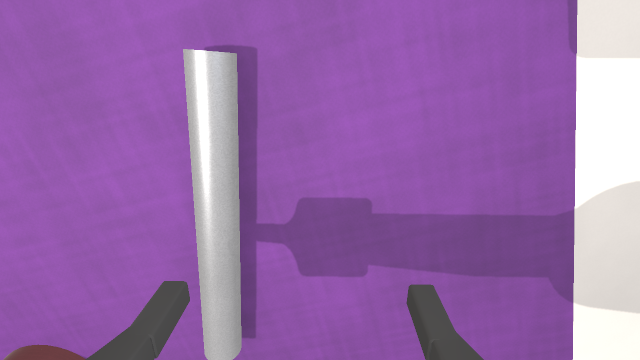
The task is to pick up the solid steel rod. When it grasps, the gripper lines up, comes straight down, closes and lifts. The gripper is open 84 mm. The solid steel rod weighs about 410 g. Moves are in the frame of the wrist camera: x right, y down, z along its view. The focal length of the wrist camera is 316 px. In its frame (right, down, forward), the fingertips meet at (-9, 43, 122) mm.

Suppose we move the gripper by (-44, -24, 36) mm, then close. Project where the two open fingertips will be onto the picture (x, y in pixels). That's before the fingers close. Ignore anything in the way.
(131, 217) and (299, 219)

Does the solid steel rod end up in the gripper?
Yes.

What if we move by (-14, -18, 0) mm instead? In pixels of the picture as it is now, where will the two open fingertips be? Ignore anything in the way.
(153, 245) and (370, 248)

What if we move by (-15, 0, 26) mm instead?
(181, 272) and (360, 274)
